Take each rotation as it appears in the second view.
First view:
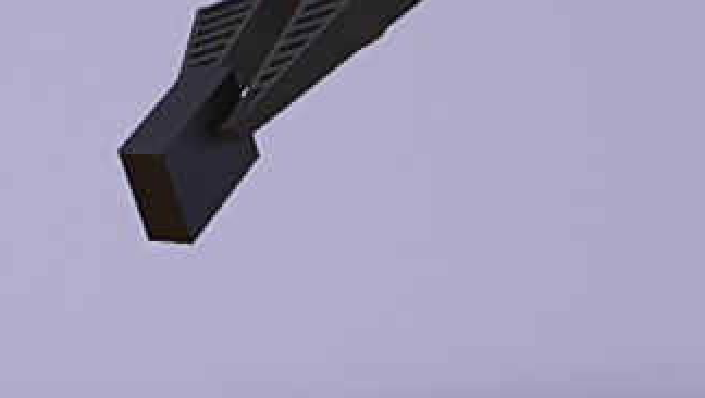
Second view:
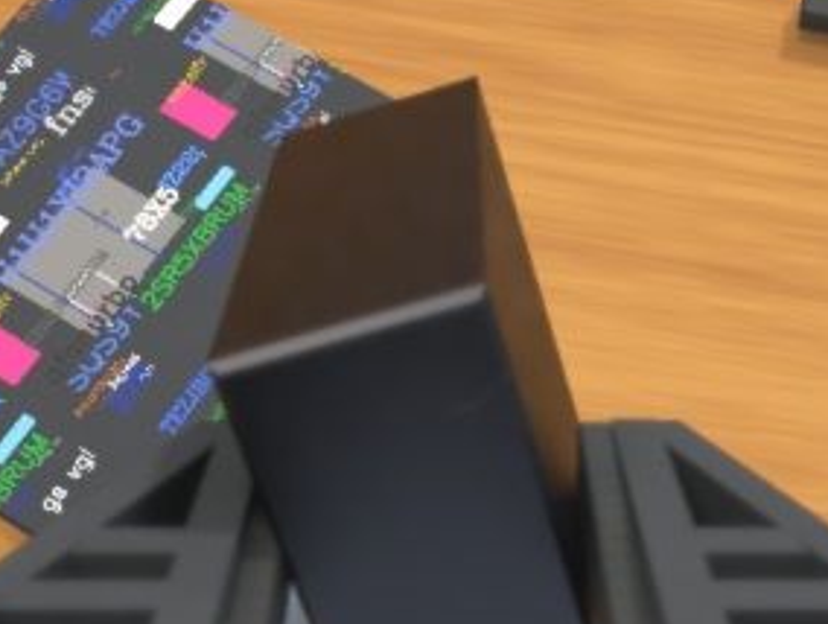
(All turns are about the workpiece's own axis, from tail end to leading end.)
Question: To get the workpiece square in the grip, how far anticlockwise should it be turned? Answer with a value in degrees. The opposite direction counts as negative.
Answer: -17
